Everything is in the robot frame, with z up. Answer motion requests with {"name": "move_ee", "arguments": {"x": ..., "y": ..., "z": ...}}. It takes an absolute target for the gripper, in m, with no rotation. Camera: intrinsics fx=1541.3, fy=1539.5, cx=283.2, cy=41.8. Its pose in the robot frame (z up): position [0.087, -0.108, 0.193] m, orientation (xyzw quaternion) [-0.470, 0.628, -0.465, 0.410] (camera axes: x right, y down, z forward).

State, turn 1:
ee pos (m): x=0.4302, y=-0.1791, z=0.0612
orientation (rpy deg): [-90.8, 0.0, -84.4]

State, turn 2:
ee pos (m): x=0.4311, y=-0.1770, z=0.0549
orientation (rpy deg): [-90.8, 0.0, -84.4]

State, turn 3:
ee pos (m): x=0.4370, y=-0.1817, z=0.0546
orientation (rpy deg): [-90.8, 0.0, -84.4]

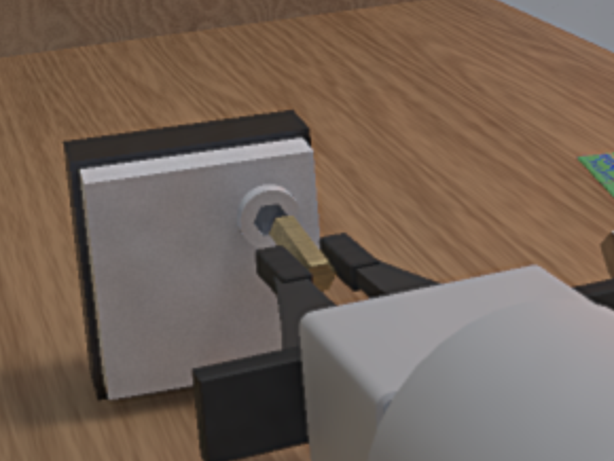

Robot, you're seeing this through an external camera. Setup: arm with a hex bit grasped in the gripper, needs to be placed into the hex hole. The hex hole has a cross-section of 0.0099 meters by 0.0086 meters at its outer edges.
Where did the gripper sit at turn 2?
x=0.4311, y=-0.1770, z=0.0549
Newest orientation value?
[-90.8, 0.0, -84.4]
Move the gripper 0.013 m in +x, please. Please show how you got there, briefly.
Now at x=0.4370, y=-0.1817, z=0.0546
Move by x=0.0130, y=0.0000, z=0.0000
x: 0.4370 + 0.0130 = 0.4500
y: -0.1817 + 0.0000 = -0.1817
z: 0.0546 + 0.0000 = 0.0546
Answer: {"name": "move_ee", "arguments": {"x": 0.4500, "y": -0.1817, "z": 0.0546}}
